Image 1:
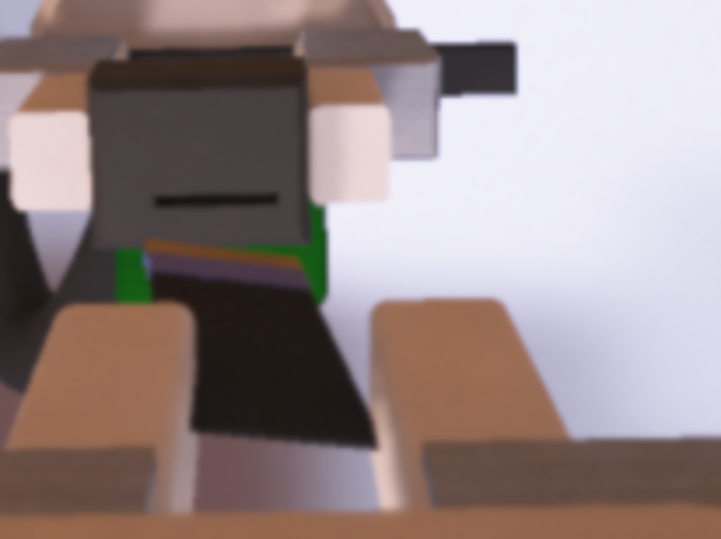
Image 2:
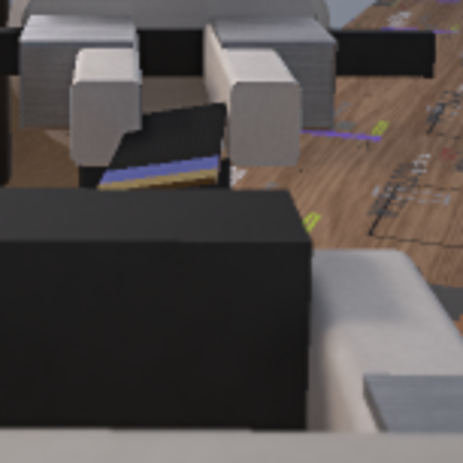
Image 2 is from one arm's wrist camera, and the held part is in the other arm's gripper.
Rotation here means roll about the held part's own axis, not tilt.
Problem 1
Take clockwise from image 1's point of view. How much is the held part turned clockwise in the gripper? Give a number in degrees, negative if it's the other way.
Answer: +11
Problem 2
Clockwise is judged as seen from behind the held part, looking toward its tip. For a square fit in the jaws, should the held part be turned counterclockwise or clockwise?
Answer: counterclockwise
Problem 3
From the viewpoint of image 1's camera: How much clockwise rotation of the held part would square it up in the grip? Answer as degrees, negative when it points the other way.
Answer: -11
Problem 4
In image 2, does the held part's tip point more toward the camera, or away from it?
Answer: toward
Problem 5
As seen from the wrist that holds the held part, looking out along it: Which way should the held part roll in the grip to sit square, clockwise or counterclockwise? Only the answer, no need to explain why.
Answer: counterclockwise
